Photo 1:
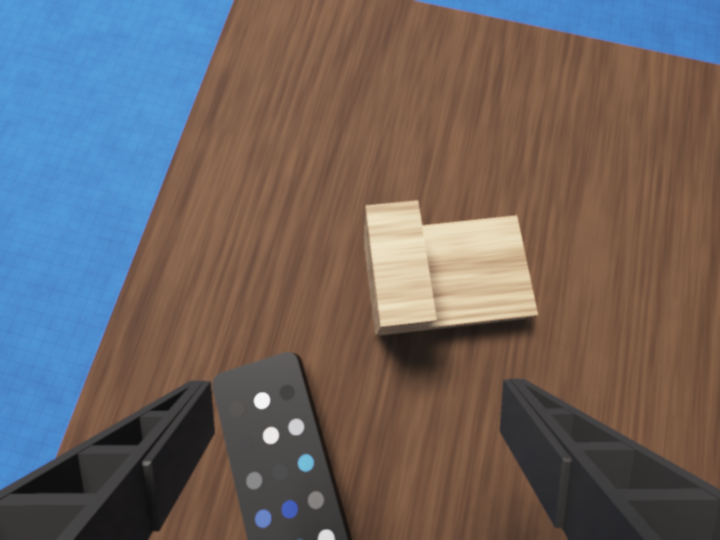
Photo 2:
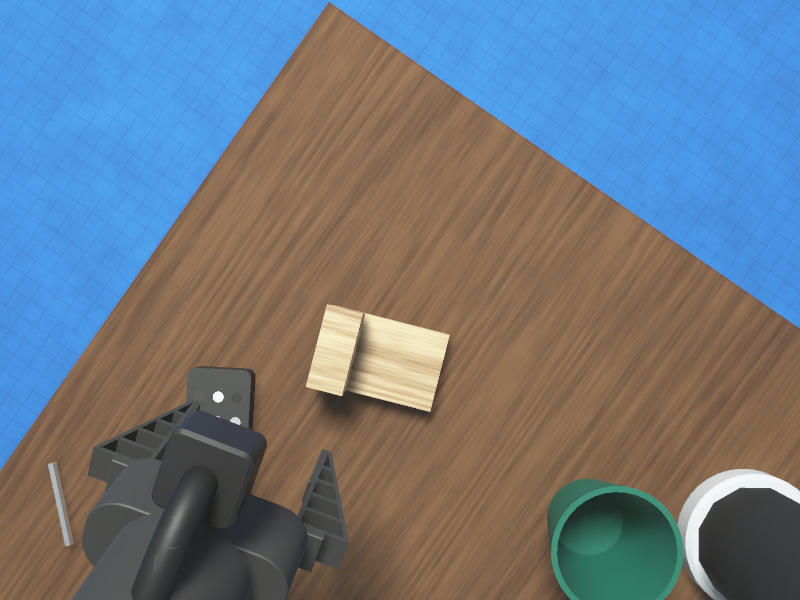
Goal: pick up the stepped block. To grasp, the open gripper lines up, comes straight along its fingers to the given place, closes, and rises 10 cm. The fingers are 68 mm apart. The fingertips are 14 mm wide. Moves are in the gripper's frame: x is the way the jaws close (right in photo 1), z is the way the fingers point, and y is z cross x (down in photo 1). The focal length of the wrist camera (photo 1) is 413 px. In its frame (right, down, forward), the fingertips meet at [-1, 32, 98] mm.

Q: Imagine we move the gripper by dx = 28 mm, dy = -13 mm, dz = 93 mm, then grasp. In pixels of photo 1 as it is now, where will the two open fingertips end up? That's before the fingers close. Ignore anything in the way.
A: [344, 271] and [494, 270]

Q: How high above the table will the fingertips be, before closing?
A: 36 mm

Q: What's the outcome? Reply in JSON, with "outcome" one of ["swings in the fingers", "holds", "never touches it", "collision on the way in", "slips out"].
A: {"outcome": "holds"}

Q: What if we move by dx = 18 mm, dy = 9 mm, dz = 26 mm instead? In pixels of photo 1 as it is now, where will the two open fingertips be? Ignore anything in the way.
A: [303, 389] and [527, 388]

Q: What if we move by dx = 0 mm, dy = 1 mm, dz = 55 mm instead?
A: [264, 328] and [448, 327]

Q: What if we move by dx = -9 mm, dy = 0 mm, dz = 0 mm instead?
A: [175, 407] and [463, 405]

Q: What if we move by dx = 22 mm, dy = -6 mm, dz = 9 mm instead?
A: [311, 368] and [577, 367]

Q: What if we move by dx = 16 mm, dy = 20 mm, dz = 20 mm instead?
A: [297, 432] and [528, 430]

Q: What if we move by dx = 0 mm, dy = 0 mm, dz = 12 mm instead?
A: [229, 383] and [485, 381]
